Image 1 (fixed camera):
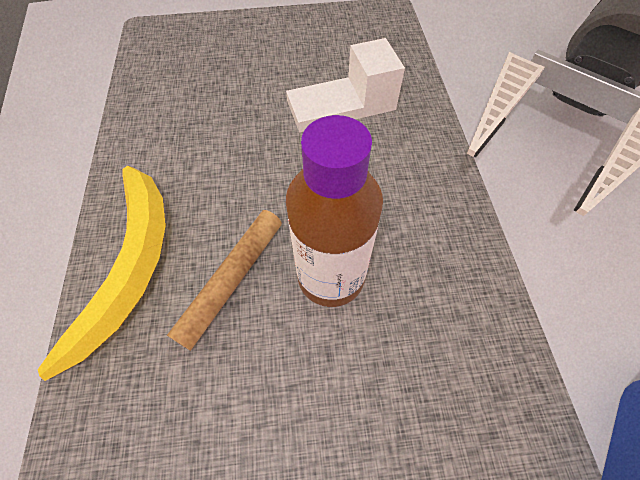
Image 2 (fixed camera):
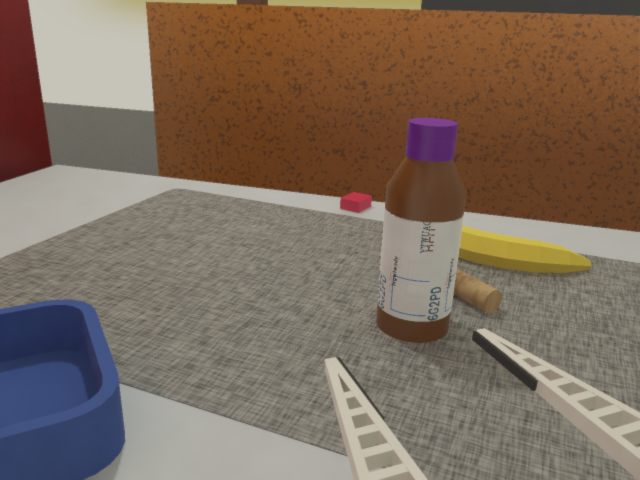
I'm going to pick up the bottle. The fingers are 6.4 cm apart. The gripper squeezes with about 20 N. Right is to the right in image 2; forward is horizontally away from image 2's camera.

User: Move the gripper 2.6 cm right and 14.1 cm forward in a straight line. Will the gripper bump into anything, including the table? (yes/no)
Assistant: yes
